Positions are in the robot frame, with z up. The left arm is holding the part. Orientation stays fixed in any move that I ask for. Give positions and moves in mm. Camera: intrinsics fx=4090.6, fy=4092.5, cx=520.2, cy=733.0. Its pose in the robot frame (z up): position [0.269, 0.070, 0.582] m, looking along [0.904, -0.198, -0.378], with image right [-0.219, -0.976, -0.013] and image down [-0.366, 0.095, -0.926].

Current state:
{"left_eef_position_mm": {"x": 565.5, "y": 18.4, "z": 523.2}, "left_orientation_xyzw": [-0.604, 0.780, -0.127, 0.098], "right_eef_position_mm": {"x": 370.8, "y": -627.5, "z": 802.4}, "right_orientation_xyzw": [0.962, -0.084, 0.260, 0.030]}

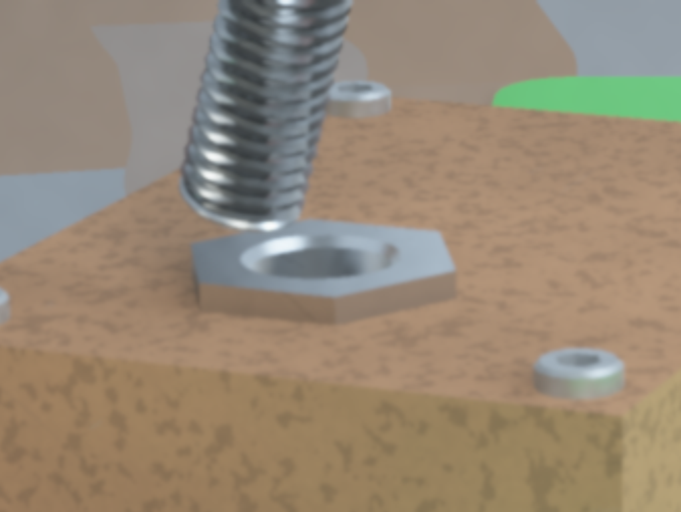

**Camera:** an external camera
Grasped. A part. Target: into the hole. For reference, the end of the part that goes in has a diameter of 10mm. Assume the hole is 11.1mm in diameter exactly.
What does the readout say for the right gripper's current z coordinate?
802.4

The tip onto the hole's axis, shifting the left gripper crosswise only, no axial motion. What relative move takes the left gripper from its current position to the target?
{"x": 3.4, "y": -6.8, "z": 0.0}

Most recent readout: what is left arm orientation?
[-0.604, 0.780, -0.127, 0.098]
